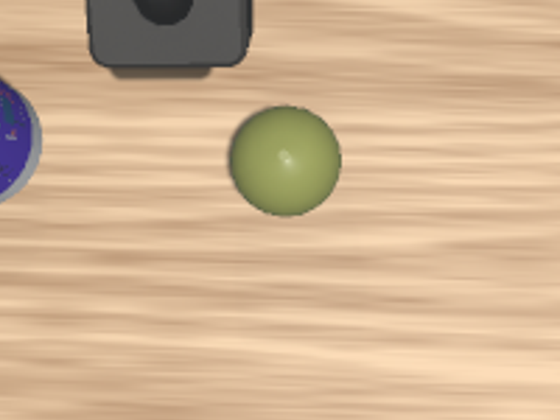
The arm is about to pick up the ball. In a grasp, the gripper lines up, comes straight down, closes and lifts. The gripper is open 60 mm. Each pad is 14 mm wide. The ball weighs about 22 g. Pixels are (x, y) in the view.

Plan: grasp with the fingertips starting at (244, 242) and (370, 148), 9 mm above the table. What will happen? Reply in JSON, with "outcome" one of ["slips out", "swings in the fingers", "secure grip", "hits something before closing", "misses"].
{"outcome": "secure grip"}
